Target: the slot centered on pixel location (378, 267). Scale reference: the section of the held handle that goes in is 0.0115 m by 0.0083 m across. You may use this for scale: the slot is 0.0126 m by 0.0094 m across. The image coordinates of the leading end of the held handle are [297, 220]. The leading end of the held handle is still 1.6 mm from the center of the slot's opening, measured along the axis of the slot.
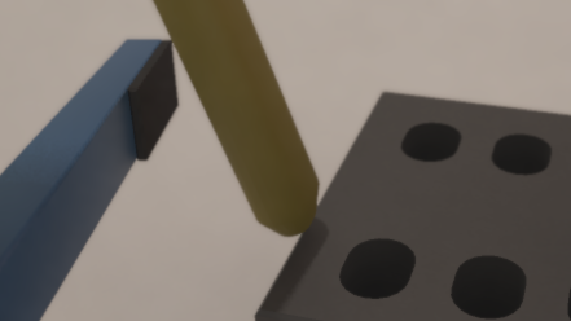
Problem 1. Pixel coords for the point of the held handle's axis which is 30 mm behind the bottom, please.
[217, 39]

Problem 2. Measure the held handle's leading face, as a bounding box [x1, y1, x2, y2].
[278, 205, 316, 237]

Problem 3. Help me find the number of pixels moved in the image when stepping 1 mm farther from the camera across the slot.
4.8

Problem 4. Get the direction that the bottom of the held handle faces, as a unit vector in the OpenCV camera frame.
[0.27, 0.83, 0.48]

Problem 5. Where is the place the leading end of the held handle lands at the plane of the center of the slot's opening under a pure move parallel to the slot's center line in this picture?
[297, 229]

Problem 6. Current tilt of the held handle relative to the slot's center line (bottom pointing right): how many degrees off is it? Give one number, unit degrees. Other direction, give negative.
17

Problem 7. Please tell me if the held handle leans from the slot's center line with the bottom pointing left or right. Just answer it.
right

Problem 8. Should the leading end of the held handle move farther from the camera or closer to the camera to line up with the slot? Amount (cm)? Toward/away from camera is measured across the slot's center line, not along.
closer, 0.92 cm

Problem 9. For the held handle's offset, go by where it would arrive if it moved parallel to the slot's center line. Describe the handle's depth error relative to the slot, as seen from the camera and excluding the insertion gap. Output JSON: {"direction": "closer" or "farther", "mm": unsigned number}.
{"direction": "farther", "mm": 9.2}
